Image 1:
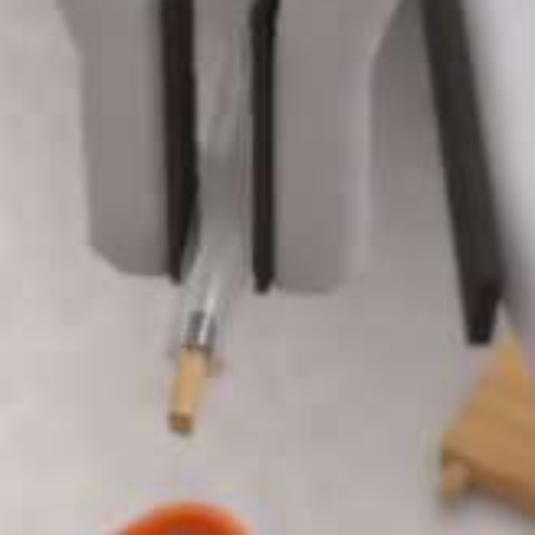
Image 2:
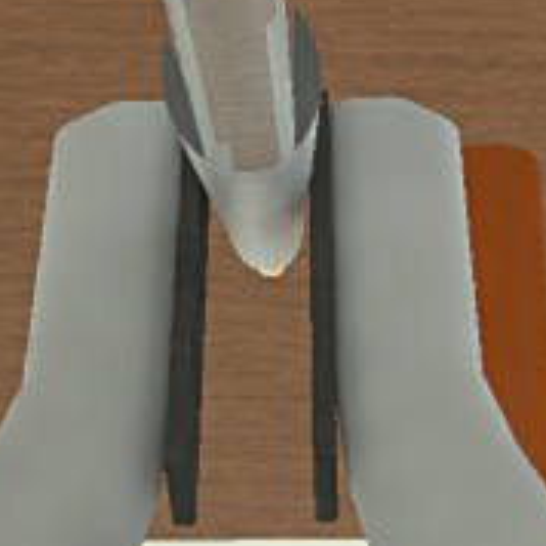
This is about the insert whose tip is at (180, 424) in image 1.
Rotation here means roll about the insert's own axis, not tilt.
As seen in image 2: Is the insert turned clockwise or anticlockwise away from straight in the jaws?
Anticlockwise
